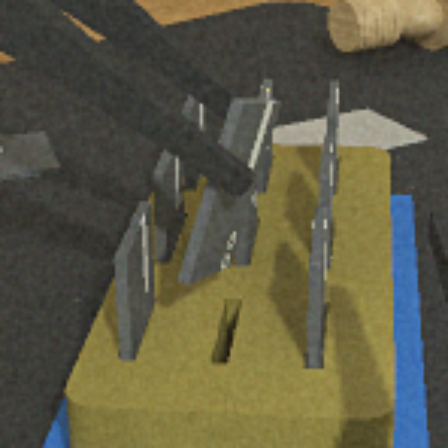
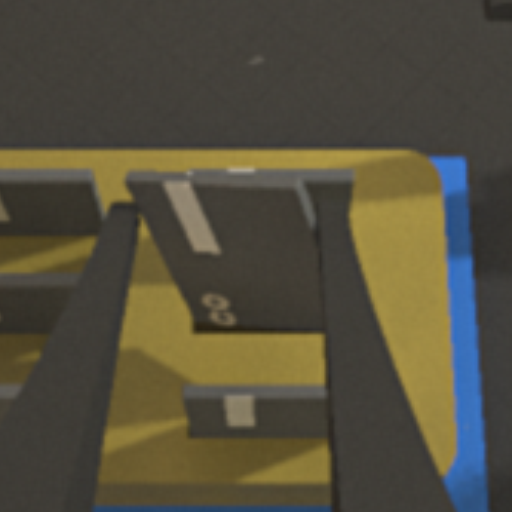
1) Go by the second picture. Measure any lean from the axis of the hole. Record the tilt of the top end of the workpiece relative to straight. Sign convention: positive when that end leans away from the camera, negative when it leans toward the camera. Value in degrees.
17°

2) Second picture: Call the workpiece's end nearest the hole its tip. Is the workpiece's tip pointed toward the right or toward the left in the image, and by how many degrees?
Toward the right, 14°

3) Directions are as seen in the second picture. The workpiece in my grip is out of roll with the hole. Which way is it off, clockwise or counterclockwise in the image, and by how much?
Clockwise, by 14°.

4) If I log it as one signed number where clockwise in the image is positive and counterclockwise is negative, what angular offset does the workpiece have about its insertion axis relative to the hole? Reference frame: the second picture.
14°

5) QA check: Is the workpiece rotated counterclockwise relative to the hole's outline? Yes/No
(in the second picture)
No

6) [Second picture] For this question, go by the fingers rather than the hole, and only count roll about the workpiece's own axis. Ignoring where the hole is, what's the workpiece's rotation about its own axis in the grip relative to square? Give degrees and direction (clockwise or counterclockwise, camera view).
16° clockwise

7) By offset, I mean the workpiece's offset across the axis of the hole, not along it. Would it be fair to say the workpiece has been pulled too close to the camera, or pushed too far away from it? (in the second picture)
pulled
